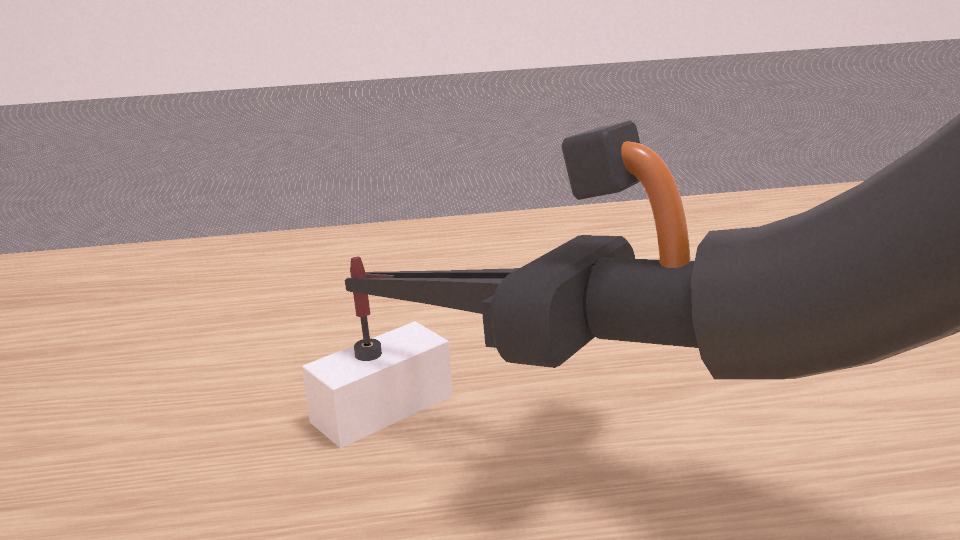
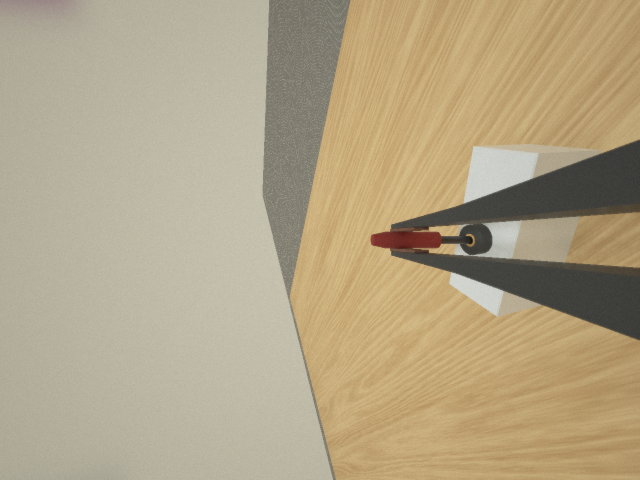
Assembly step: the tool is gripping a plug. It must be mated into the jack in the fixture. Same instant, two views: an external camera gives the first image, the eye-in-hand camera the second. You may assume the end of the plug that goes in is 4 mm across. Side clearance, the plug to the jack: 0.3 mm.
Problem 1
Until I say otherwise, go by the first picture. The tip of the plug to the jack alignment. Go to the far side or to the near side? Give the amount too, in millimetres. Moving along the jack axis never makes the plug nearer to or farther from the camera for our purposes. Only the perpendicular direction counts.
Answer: 0.1 mm to the near side
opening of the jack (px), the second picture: (469, 240)
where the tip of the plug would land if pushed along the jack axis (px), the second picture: (469, 239)
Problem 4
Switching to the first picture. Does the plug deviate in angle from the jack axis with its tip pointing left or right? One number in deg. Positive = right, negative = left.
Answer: 1
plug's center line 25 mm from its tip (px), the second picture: (424, 240)
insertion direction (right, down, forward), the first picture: [0.04, 0.91, 0.41]
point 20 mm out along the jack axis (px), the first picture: (363, 314)
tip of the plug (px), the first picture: (367, 343)
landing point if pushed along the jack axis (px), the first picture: (367, 344)
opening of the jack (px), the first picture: (367, 344)
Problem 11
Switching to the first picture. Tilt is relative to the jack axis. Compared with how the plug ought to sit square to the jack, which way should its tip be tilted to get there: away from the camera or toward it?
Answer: Away from the camera
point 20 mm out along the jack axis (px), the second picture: (437, 245)
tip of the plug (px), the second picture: (469, 240)
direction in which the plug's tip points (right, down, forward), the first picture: [0.10, 0.96, 0.25]
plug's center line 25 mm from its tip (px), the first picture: (361, 303)
